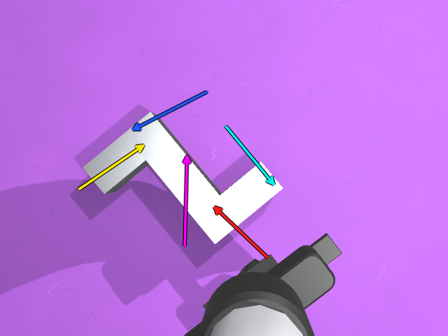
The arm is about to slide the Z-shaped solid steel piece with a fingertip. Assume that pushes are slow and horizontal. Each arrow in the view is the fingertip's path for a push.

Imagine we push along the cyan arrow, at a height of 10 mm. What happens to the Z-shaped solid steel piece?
It slides, and turns clockwise by about 15° (seen from above).
